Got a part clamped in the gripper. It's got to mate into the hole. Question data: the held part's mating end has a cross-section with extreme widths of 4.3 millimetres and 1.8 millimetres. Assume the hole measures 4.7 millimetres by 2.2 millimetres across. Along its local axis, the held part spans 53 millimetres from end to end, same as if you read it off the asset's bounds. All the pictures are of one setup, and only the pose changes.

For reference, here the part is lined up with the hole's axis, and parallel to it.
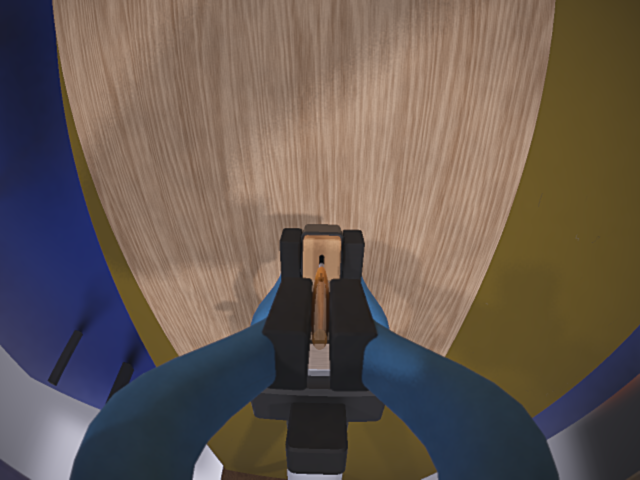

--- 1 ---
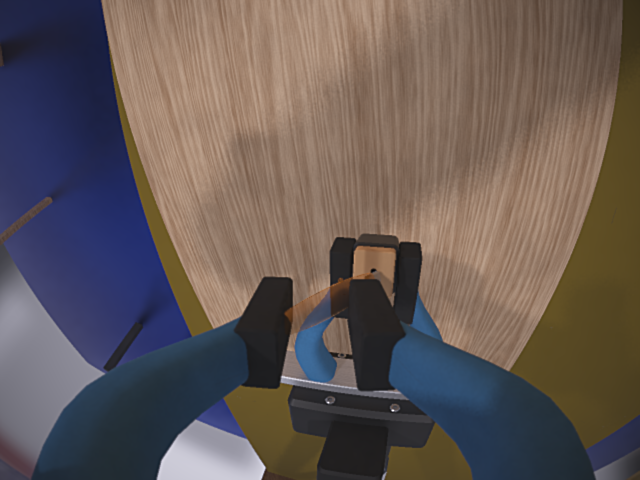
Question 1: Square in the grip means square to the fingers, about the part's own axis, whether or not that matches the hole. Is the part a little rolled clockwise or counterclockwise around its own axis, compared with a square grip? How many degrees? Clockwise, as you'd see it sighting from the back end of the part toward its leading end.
16.9° counterclockwise
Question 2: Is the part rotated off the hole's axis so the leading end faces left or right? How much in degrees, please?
20.4° right

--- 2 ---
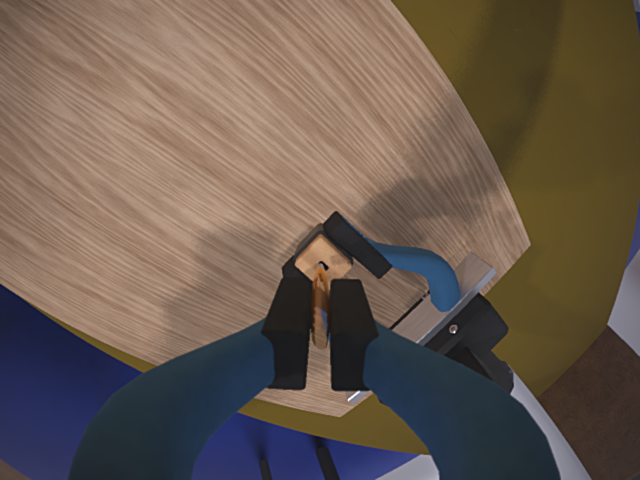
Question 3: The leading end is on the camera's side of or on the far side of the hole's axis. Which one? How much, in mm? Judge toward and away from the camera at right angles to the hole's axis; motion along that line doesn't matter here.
0.7 mm to the camera's side
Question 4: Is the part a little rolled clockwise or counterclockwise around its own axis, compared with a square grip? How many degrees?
19.1° counterclockwise
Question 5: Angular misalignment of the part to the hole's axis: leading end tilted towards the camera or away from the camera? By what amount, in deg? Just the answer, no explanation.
0.3° towards
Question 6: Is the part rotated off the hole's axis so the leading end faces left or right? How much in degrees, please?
0.3° right

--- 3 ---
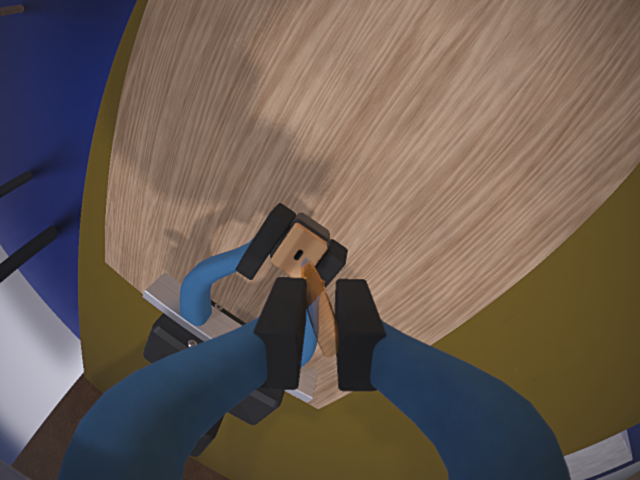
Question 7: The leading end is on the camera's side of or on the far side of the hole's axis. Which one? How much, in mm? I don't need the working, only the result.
1.3 mm to the far side
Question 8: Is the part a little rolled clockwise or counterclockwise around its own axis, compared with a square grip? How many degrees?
32.4° clockwise
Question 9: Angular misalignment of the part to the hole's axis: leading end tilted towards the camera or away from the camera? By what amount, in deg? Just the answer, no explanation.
3.1° towards
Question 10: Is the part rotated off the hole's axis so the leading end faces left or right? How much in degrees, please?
11.1° left

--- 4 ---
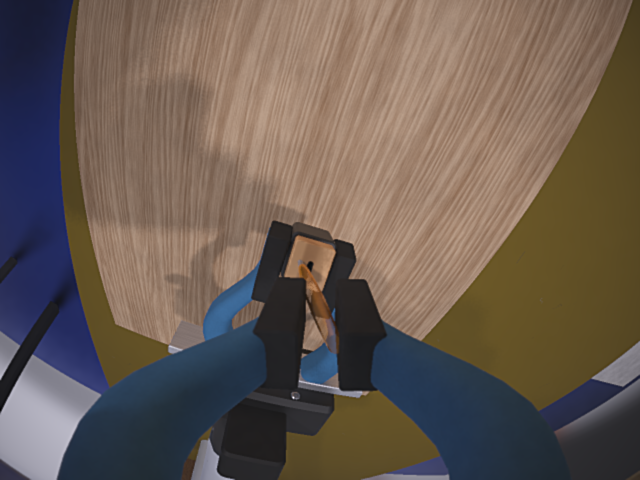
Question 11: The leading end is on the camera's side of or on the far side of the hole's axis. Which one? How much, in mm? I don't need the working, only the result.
1.5 mm to the camera's side
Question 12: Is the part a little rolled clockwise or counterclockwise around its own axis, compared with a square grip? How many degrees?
14.3° counterclockwise
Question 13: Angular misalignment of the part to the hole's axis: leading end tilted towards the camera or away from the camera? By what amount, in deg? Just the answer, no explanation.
2.7° towards
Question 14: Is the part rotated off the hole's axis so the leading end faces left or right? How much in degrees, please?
6.2° left

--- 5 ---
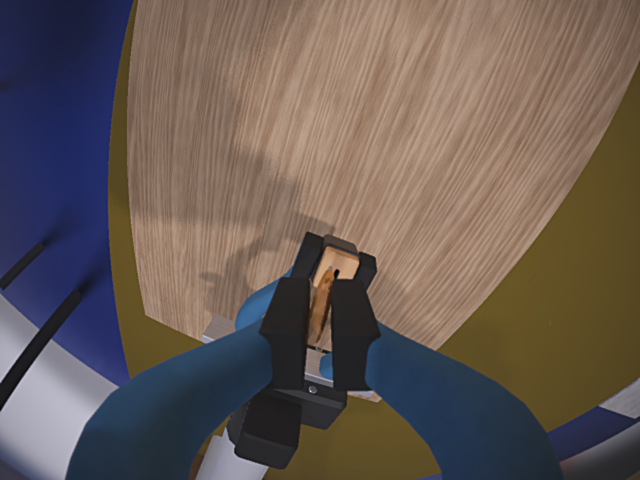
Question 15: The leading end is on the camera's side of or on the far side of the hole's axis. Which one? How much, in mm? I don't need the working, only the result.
7.4 mm to the camera's side
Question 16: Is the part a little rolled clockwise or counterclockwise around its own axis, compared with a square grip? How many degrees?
22.8° clockwise
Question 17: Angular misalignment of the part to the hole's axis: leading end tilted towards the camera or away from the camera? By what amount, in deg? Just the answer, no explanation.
2.4° away
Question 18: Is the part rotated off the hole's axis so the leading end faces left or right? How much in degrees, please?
4.4° right

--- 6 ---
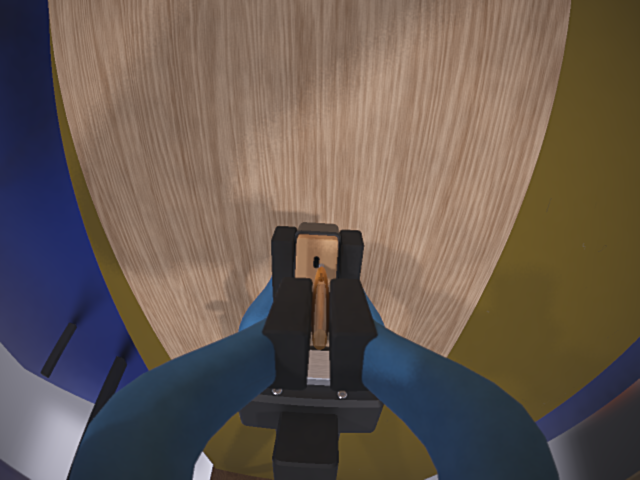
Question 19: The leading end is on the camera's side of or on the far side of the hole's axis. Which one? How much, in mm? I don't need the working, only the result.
2.3 mm to the far side
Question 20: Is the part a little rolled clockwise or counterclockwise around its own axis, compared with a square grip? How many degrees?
0.0°
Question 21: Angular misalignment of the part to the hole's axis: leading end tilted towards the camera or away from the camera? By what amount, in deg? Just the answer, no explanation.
0.0°
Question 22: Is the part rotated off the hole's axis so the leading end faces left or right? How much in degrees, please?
0.0°

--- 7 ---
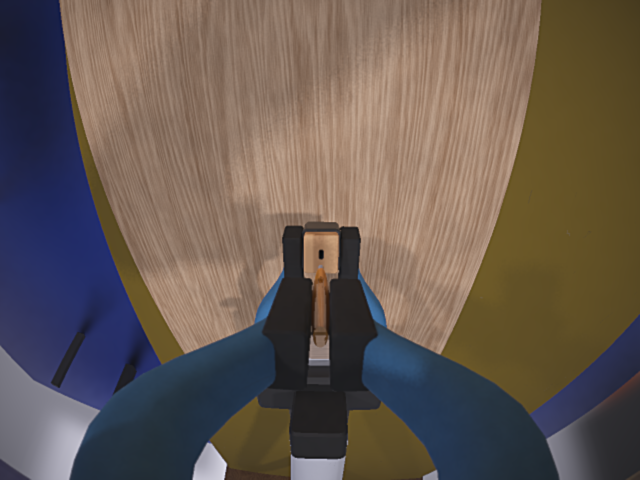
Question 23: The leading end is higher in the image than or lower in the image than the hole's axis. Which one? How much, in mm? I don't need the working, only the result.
0.0 mm
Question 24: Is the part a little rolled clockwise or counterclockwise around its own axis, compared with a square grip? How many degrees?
0.0°
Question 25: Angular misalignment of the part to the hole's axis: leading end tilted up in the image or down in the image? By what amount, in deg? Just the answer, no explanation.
1.3° down
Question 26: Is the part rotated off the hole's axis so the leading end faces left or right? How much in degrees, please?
0.4° left
